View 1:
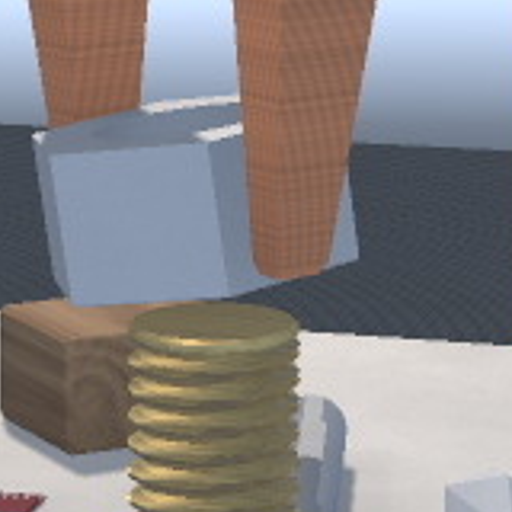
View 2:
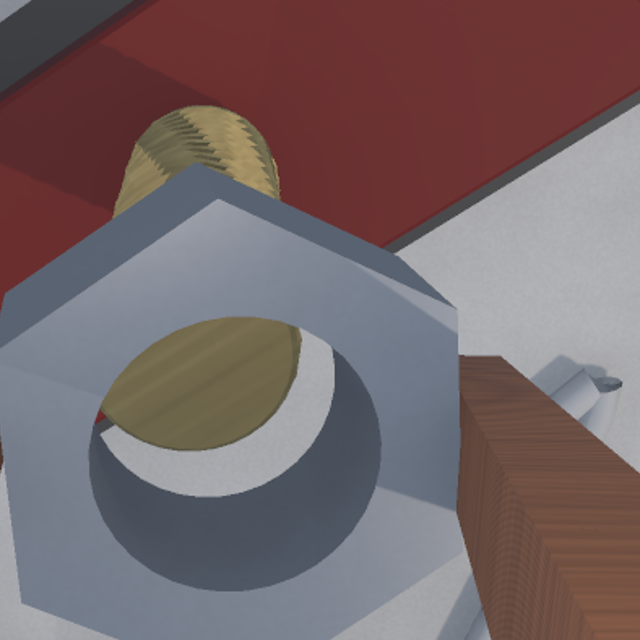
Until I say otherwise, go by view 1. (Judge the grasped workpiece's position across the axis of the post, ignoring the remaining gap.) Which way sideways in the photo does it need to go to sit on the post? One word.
right
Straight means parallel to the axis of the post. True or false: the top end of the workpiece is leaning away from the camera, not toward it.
True
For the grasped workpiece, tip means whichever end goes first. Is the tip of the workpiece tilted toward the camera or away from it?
toward
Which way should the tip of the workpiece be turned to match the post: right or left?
Left
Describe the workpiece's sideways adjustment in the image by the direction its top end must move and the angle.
Right, 8.2°
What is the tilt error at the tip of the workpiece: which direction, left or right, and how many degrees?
Right, 8.2°
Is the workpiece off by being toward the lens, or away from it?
Away from the lens, 2 mm.
